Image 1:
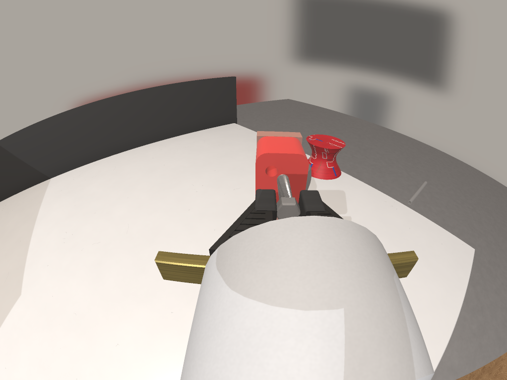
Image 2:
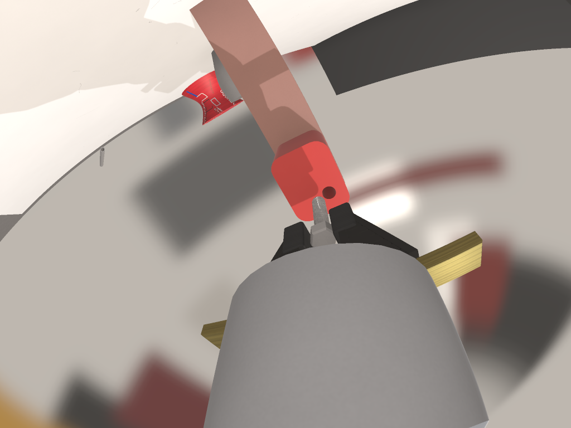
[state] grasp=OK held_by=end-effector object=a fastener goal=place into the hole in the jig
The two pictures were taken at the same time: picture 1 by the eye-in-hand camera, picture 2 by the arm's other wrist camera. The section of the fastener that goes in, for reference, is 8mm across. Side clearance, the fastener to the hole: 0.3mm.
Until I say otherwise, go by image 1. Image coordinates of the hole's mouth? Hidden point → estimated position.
[271, 171]

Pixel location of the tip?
[282, 179]

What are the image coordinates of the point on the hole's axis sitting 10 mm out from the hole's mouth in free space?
[272, 178]

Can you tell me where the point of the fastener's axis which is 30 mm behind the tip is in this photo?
[286, 205]

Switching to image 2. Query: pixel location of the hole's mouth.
[329, 192]

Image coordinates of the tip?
[318, 201]

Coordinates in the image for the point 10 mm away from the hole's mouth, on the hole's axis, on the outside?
[330, 200]

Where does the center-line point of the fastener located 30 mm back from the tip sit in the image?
[323, 231]

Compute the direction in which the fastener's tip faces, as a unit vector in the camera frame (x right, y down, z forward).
[0.04, -0.52, 0.85]

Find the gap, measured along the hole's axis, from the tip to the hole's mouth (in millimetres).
8.5 mm

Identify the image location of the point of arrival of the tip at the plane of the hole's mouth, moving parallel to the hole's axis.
[317, 195]

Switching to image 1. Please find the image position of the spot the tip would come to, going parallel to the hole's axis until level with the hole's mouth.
[281, 173]

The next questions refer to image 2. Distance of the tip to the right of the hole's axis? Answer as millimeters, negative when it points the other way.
-7.2

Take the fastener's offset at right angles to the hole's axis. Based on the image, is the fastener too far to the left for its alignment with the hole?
Yes

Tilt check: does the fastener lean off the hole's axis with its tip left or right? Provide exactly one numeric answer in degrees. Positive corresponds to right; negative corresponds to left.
0

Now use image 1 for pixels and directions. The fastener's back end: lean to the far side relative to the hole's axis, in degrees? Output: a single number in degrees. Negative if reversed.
-2
